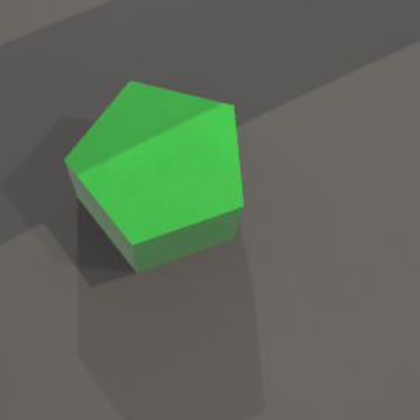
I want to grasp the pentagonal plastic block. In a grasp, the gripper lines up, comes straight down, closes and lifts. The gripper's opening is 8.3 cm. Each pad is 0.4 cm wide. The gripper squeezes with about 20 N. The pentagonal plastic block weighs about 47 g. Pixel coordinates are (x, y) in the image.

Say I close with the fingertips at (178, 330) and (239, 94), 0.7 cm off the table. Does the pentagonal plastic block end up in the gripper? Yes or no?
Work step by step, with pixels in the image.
Way in: clear.
The fingers overlap it by 2.1 cm from their tips.
Width at the pads: 3.9 cm
Once gripped, the pads press on it about 20° from head-on.
Weight: about 47 g
Center of mass: (161, 176), 1.8 cm horizontally from the middle of where it's gripped
The pads can hold that.
Answer: Yes
